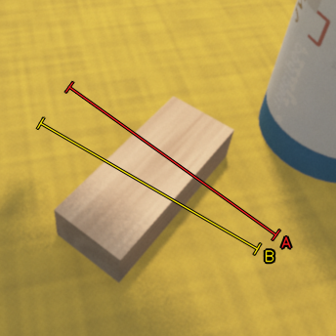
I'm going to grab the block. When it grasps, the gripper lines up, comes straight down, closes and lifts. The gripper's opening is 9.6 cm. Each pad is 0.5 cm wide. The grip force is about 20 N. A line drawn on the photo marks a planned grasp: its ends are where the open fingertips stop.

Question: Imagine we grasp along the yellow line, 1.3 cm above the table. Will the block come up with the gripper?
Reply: Yes
